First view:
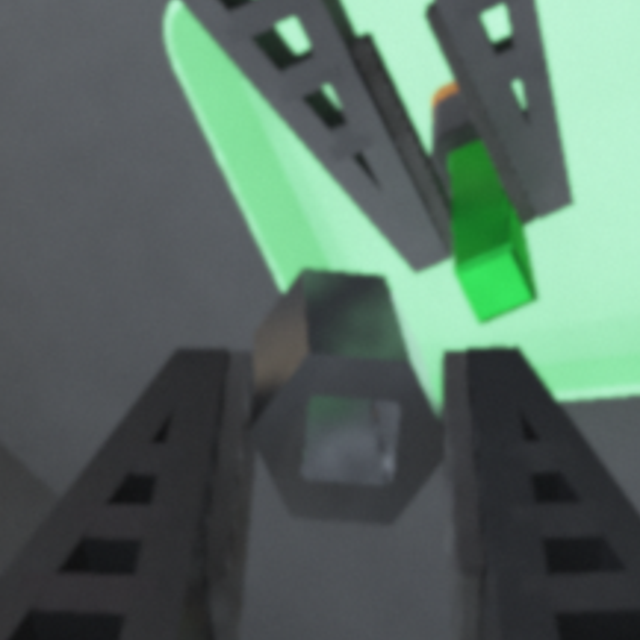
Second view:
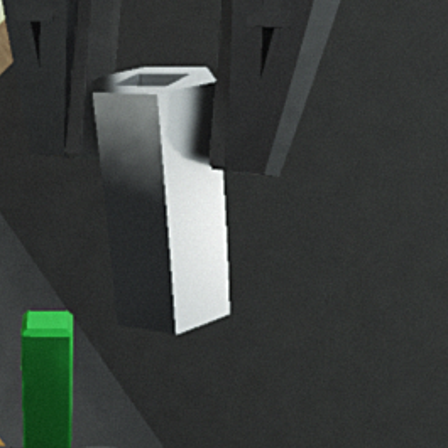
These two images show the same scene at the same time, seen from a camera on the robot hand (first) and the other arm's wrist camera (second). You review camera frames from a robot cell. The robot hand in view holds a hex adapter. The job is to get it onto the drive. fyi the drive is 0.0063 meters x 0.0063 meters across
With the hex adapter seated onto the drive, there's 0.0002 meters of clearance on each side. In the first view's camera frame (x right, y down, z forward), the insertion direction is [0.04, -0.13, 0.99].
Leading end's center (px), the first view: (337, 338)
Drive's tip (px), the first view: (496, 286)
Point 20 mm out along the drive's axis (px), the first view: (504, 360)
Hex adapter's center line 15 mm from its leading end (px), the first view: (343, 387)
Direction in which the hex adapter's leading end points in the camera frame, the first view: [-0.06, -0.07, 1.00]
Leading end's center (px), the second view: (170, 307)
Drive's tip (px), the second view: (47, 319)
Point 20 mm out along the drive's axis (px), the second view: (46, 166)
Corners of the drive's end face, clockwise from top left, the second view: (27, 310), (68, 310), (68, 329), (25, 329)
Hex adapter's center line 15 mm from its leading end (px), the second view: (161, 191)
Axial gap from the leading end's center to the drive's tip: 3 mm
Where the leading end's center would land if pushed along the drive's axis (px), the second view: (169, 328)
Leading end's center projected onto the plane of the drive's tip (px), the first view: (339, 328)
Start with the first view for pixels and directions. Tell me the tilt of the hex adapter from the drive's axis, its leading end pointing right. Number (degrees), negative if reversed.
-6
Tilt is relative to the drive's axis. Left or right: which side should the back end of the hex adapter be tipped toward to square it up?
Left
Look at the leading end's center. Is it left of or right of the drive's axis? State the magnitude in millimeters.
Left, 14 mm
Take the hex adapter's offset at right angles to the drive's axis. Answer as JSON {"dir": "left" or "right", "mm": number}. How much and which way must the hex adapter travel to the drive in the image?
{"dir": "right", "mm": 14}
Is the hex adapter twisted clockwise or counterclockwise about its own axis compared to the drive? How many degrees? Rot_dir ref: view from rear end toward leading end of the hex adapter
Clockwise, 31°
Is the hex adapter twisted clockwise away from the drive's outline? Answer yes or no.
Yes
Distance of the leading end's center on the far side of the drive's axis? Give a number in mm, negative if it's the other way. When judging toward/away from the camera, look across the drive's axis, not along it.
5
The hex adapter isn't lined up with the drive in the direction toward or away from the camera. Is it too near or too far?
Too far
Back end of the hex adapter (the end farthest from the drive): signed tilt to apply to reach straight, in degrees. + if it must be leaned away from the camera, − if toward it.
4°
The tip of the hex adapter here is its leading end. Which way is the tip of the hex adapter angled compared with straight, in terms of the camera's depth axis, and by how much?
Away from the camera, 4°
